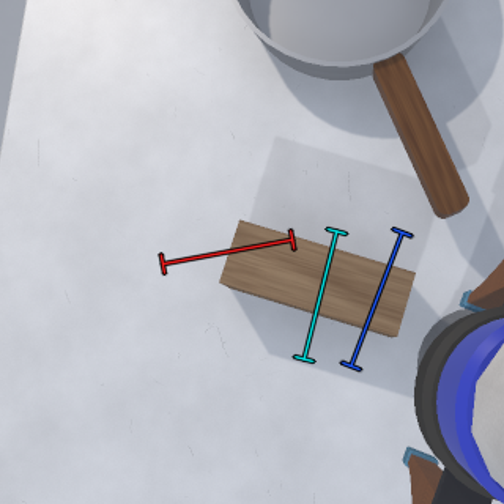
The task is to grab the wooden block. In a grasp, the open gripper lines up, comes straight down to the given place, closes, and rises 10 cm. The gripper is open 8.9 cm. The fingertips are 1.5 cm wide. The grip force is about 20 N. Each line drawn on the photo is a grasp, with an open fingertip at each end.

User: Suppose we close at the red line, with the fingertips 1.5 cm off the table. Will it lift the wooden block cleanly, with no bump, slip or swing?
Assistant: No
